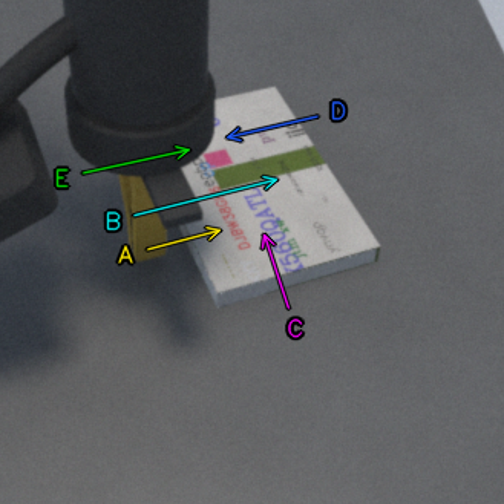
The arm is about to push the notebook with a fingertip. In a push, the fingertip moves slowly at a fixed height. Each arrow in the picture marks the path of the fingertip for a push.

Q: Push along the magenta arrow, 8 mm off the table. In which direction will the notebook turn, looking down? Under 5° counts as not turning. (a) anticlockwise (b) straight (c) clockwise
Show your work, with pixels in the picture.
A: The push goes from (288, 308) to (264, 234).
In the picture, it goes mostly up.
The center of mass is at (249, 185).
The push's line passes through the center of mass.
Pushing up, through the center of mass, slides it with almost no turn.
Answer: b
